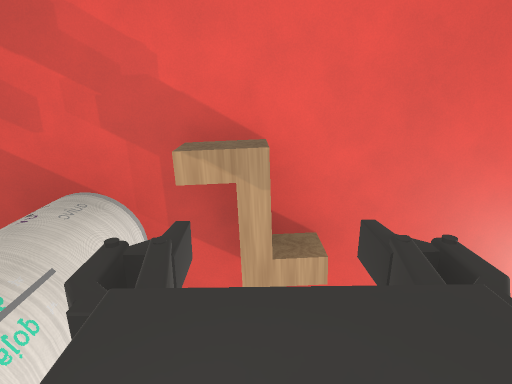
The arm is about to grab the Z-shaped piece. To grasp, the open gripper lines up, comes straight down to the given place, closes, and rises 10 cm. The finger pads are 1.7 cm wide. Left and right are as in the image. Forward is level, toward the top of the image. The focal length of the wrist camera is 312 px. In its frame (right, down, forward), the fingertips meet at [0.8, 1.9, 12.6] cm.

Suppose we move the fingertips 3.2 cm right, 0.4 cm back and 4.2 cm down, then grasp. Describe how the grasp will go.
A finger hits the Z-shaped piece on the way in.

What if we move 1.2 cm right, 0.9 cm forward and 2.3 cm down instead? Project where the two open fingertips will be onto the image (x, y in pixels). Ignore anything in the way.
[224, 201] and [369, 200]

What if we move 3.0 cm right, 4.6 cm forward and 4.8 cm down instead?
[261, 116] and [393, 116]

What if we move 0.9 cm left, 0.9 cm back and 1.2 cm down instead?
[176, 247] and [327, 245]

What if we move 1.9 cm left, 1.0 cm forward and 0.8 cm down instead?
[148, 210] and [310, 209]

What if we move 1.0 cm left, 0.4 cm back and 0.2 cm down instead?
[169, 247] and [333, 245]

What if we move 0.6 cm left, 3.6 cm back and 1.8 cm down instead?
[191, 291] and [328, 289]

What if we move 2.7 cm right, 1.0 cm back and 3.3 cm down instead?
[257, 229] and [388, 227]
